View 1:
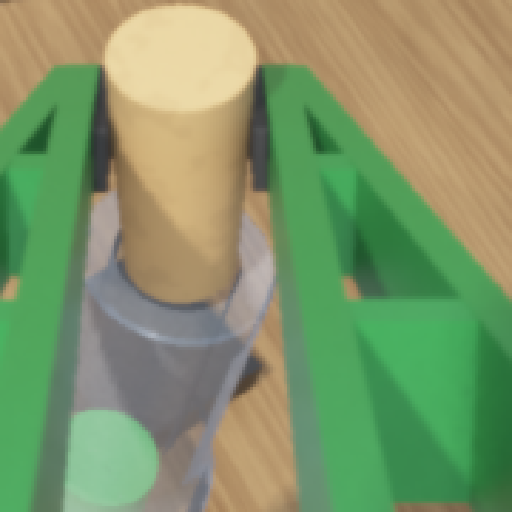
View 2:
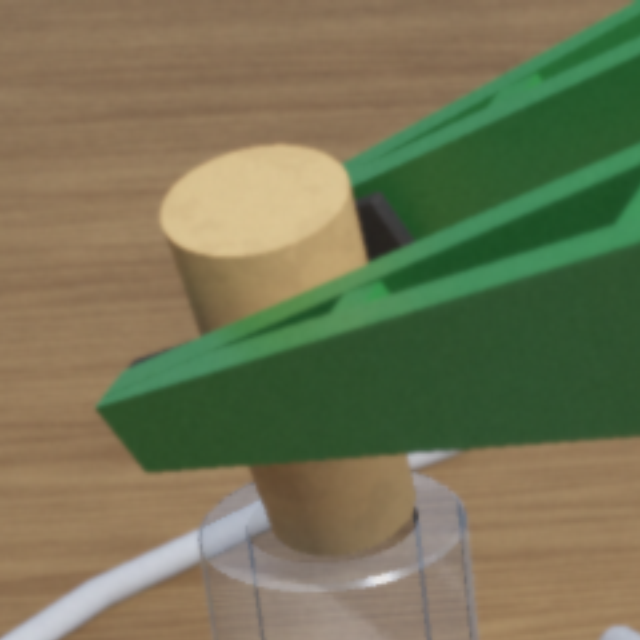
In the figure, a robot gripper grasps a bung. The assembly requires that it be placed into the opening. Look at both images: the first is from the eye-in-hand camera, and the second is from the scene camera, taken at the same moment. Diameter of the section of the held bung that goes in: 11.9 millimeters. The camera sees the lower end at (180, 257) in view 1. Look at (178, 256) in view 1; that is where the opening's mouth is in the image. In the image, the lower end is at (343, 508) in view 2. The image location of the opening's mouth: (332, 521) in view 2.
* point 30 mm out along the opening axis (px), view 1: (255, 36)
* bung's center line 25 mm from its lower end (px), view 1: (180, 67)
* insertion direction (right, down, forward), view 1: [-0.21, 0.73, 0.65]
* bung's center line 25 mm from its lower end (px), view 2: (259, 215)
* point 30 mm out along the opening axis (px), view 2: (284, 123)
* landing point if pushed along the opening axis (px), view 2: (345, 524)
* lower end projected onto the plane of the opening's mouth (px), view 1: (177, 265)
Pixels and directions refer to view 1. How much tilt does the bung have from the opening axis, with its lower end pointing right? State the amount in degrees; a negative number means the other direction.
12
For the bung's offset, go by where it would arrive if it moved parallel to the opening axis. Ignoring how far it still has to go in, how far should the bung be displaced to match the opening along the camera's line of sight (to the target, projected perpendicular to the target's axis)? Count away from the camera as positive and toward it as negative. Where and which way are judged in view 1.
+1.0 mm
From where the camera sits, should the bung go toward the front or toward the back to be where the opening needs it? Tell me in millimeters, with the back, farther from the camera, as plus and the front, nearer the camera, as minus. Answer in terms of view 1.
+1.0 mm
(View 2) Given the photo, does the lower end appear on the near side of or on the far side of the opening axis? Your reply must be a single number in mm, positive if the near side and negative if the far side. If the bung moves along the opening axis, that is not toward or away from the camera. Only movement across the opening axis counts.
0.6
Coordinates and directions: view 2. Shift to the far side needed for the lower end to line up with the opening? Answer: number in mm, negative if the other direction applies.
0.6
